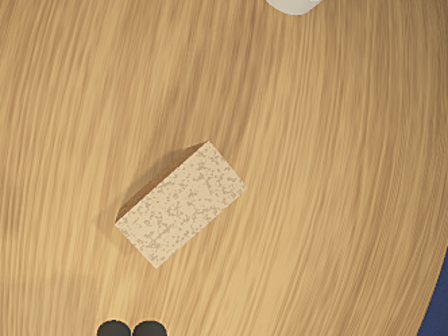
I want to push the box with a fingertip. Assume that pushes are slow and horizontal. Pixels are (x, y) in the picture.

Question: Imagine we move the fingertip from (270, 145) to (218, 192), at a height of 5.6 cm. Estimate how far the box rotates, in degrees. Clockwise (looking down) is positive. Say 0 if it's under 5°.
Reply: 10
